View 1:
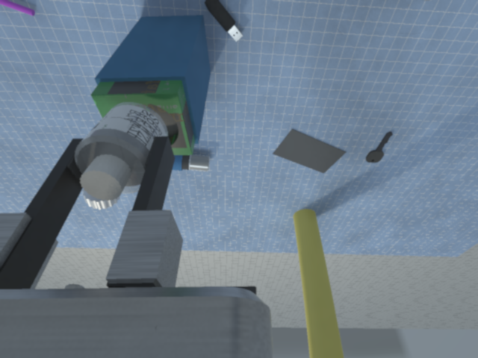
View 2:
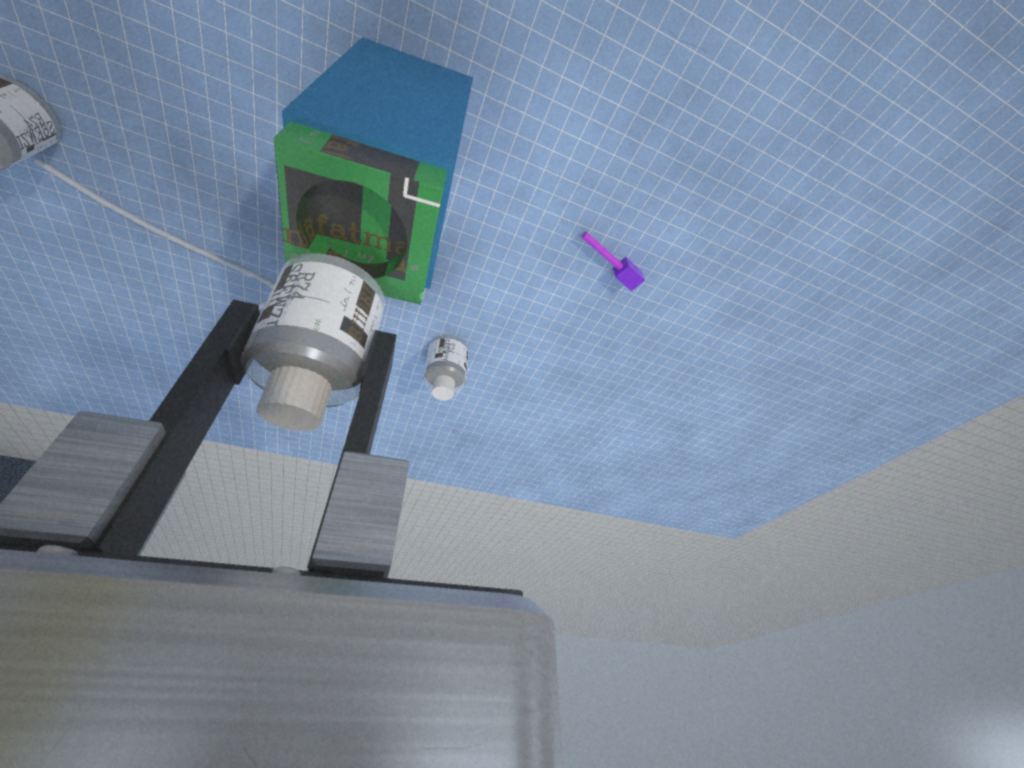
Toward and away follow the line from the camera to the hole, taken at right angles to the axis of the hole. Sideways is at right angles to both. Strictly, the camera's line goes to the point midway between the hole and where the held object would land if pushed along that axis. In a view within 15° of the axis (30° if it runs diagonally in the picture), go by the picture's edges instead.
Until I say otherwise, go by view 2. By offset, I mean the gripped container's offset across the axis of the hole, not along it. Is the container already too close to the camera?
No

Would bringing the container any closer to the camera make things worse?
No

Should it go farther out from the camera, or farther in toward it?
Farther in toward the camera, 12.1 mm.

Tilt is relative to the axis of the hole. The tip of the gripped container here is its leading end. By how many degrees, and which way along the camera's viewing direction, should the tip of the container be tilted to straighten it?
9° away from the camera

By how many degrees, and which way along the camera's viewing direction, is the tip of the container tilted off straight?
9° toward the camera
